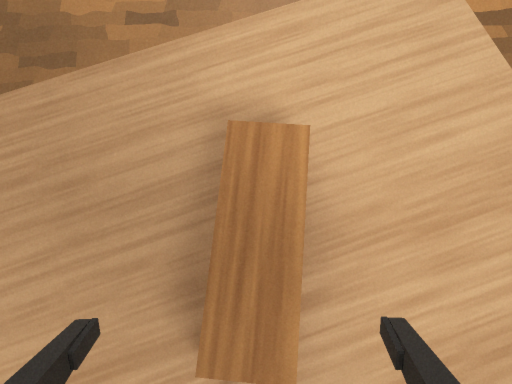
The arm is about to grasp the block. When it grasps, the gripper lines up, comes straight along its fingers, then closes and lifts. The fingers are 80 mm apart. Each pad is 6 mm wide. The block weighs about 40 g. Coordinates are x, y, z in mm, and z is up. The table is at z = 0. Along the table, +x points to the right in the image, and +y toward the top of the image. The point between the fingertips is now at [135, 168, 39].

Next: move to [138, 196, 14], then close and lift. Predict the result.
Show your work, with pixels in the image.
Open fingertips: [145, 247] and [363, 244]
Their height above the table: 14 mm
Way in: clear.
The fingers overlap it by 14 mm from their tips.
Width at the pads: 32 mm
Once gripped, the pads press on it about 5° from head-on.
Weight: about 40 g
Center of mass: [259, 245]
The pads can hold that.
Answer: It's held firmly, and lifts cleanly.
